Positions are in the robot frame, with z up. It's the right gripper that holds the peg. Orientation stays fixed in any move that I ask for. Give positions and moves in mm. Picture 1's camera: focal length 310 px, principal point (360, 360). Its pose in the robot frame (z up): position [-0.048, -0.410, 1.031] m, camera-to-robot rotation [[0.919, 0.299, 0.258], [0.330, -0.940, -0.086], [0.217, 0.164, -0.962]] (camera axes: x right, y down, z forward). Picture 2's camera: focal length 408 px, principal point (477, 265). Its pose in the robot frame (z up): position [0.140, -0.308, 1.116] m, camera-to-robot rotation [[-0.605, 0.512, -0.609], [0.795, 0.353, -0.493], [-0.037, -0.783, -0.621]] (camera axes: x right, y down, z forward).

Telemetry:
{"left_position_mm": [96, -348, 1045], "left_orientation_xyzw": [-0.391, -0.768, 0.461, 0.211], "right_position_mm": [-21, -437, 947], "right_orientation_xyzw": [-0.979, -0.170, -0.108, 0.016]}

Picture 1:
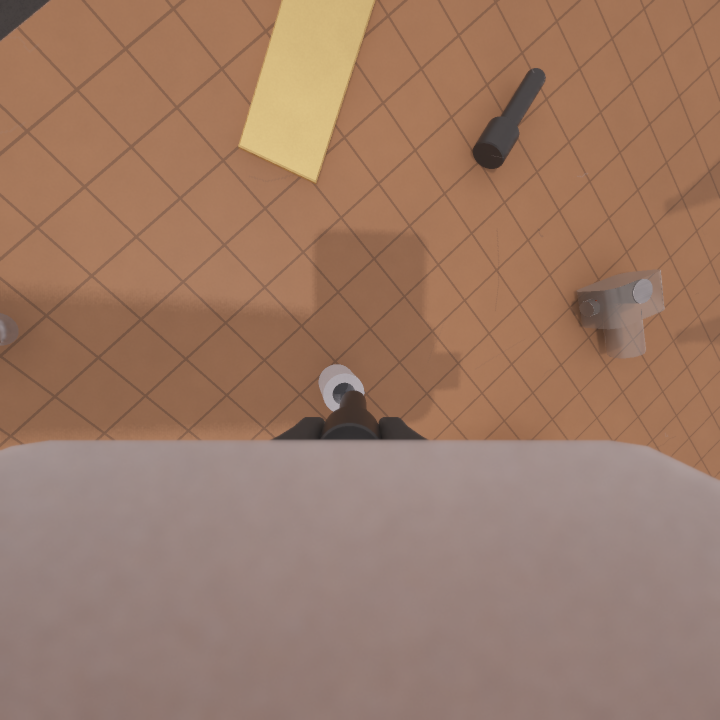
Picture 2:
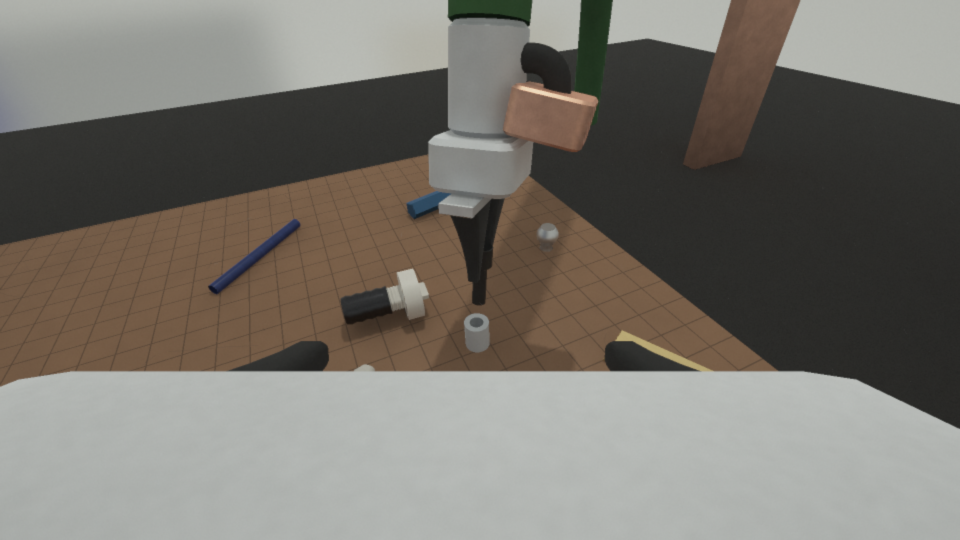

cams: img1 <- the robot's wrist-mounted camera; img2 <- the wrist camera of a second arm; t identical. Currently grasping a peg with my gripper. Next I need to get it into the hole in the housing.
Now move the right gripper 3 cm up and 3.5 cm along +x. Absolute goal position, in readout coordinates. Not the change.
[14, -437, 977]

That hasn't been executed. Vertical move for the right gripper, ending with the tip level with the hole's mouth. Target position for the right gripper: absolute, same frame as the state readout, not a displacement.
[-21, -437, 927]
